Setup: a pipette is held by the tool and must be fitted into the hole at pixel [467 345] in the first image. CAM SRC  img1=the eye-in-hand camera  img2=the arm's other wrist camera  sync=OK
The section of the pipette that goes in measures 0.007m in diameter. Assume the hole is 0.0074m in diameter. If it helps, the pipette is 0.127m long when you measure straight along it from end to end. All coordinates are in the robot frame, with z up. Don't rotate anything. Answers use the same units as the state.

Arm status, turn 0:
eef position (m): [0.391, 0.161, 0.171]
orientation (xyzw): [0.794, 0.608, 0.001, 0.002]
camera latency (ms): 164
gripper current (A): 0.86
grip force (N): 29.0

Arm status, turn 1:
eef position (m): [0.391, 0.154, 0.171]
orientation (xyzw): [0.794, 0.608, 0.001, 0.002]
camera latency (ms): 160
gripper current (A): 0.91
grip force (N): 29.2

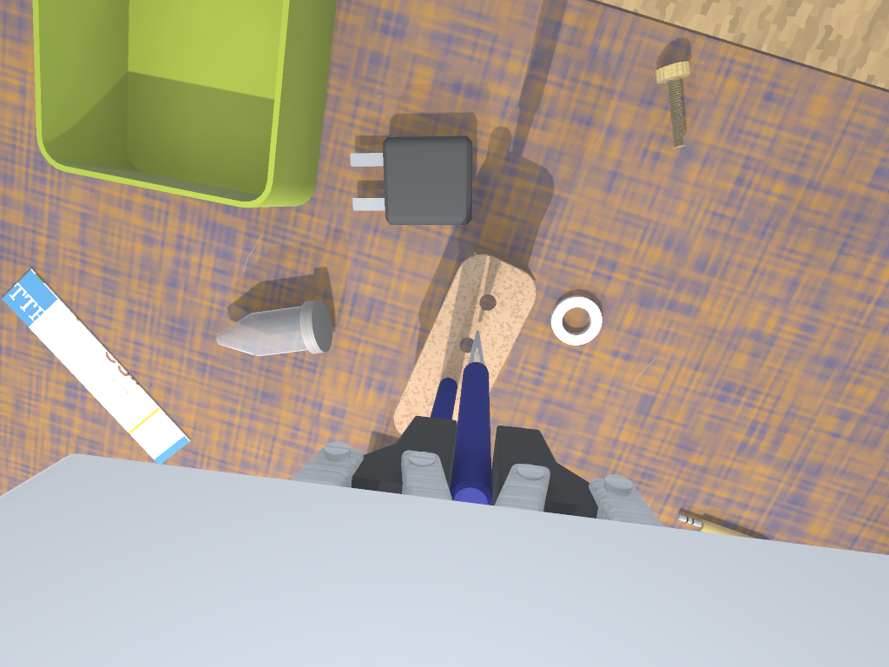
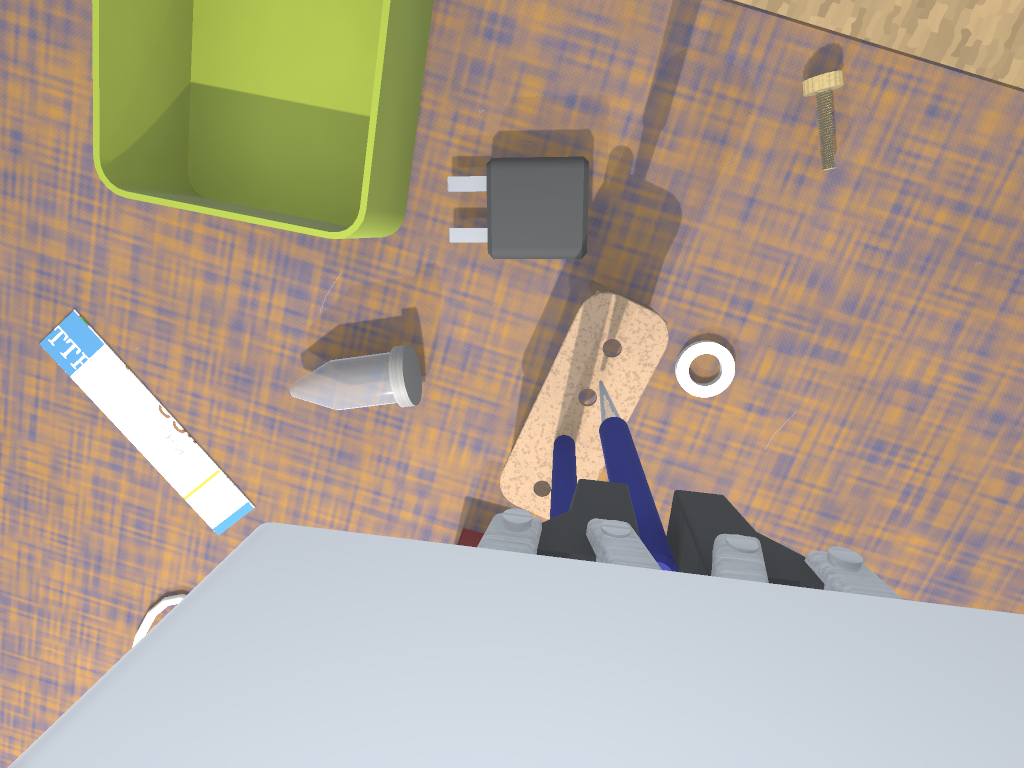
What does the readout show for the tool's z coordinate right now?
0.171 m
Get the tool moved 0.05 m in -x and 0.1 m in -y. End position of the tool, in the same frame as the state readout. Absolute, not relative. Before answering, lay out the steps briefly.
Now at [0.391, 0.154, 0.171]
Move by [-0.050, -0.100, 0.000]
x: 0.391 - 0.050 = 0.341
y: 0.154 - 0.100 = 0.054
z: 0.171 + 0.000 = 0.171
So: [0.341, 0.054, 0.171]
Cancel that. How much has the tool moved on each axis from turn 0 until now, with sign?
[0.000, -0.007, 0.000]
